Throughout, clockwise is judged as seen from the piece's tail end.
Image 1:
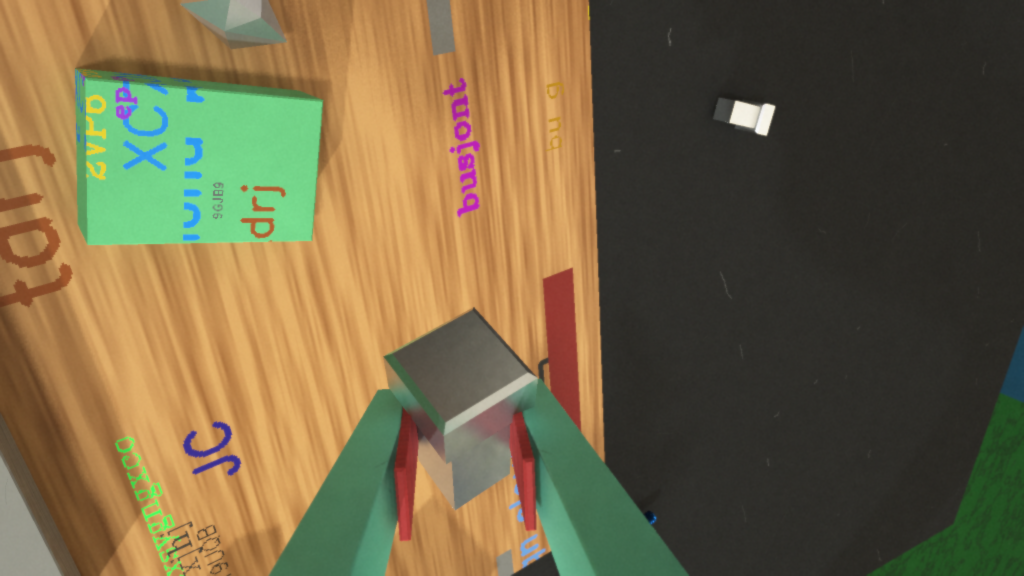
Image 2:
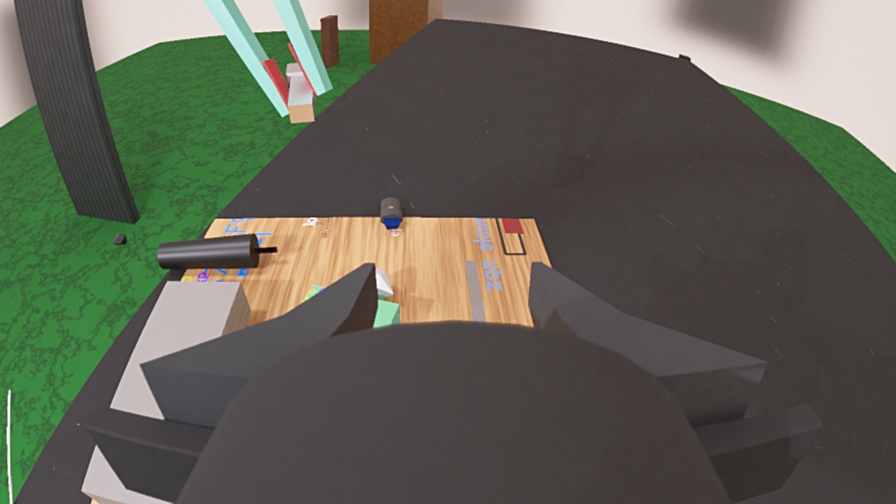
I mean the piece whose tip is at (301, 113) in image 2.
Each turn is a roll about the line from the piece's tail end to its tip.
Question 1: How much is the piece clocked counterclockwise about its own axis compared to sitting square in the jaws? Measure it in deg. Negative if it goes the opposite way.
31
